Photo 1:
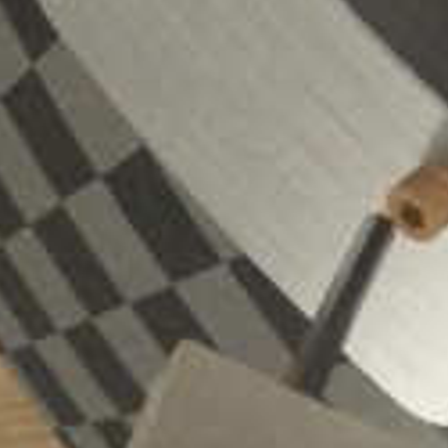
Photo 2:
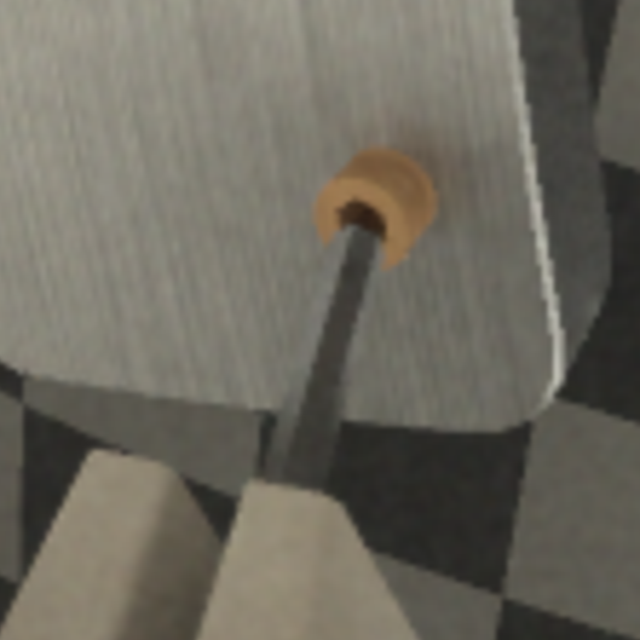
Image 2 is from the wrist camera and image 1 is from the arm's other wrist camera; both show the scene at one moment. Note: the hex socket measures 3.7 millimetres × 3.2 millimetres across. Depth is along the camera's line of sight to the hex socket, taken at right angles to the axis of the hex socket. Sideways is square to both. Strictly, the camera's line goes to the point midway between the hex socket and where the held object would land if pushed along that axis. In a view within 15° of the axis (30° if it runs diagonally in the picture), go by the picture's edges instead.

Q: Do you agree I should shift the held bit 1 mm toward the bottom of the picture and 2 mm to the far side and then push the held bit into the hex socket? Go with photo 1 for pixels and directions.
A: No. Swing the held bit's tail end 17 degrees toward the top of the picture and 8 degrees to the far side, pivoting on its tip. Turn it 3 degrees counterclockwise, as seen from its tail end. Then make that move, and push it straight in.
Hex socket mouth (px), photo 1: [410, 215]
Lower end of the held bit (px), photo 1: [381, 222]
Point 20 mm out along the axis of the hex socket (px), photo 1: [275, 331]
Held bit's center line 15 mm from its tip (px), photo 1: [326, 337]
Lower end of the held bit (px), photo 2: [359, 242]
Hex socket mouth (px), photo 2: [361, 225]
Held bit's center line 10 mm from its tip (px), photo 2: [324, 366]
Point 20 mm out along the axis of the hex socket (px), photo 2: [228, 384]
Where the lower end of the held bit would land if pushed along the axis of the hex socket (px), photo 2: [384, 212]
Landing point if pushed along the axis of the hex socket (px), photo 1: [408, 199]
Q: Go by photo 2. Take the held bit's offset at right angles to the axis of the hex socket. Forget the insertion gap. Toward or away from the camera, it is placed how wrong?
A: Too much toward the camera
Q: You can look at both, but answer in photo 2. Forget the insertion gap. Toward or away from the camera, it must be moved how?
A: Away from the camera
